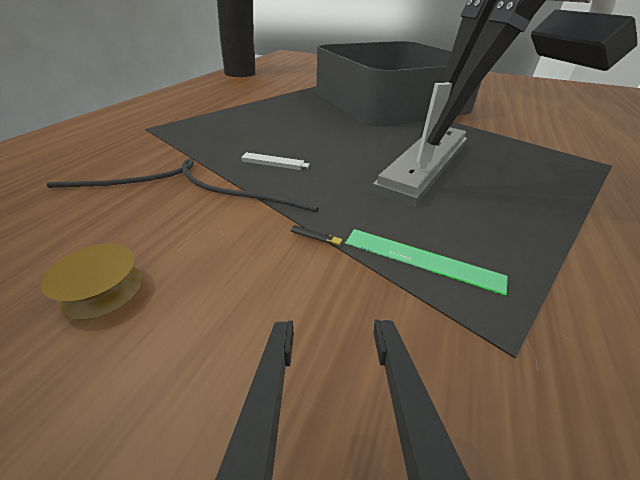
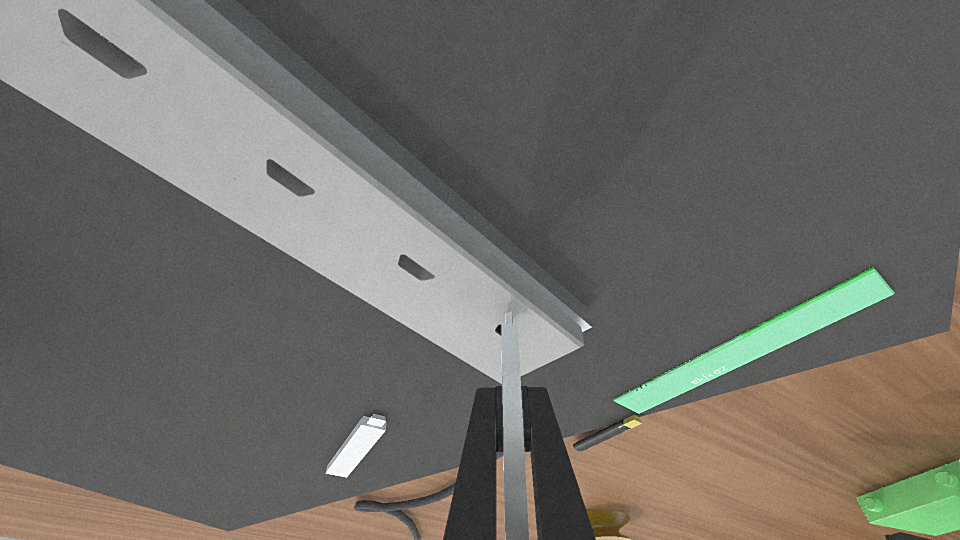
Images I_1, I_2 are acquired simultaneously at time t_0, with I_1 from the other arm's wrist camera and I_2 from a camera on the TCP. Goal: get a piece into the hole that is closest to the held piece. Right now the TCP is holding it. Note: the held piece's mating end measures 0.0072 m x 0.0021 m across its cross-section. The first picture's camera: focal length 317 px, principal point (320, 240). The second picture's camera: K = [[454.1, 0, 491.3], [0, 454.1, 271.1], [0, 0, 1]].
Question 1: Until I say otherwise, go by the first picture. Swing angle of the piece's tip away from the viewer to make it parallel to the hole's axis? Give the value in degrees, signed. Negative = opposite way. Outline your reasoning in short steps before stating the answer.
If it were straight, the piece would be seen about 65° from end-on
It's seen about 66° from end-on
Its rear end leans 66 - 65 = 1° away from the viewer, so its tip points toward the viewer
So: 1
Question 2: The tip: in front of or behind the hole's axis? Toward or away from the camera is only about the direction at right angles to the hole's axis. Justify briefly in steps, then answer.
The first picture: tip at (421, 168), hole at (411, 171)
The second picture: tip at (508, 319), hole at (505, 333)
Let g be the gap along the axis, d the offset away from the first picture's camera, and s the offset to the right in the first picture
s ≈ 7.7 mm
In the first picture it looks 3.7 mm out along the axis: 0.9 g + 0.44 d - 0.01 s = 3.7
In the second picture it looks 1.0 mm across the axis (right is positive): -0.81 d + 0.59 s = 1.0
Solving: g = 2.1 mm, d = 4.4 mm
So: Behind
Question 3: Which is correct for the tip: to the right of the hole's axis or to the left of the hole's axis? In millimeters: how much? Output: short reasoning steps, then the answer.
Tip at (421, 168), hole at (411, 171)
Gap along the axis ≈ 2.0 mm
Pushed straight in, it lands at (421, 170)
Its miss has a component of 9.3 px to the right
Scale that way ≈ 1.21 px/mm
Offset = 9.3 / 1.21 = 7.7 mm
So: Right, 7.7 mm
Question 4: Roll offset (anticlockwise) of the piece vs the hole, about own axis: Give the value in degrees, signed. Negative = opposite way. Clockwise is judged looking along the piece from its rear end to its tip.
-41
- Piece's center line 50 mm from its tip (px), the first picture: (437, 107)
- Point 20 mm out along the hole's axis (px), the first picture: (416, 148)
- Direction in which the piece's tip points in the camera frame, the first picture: [-0.03, 0.78, 0.63]
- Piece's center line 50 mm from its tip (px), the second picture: (515, 507)
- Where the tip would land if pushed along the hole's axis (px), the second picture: (508, 314)
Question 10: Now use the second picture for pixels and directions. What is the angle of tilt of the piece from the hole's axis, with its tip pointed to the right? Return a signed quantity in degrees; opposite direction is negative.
0
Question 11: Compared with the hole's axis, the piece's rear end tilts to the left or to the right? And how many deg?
0 degrees
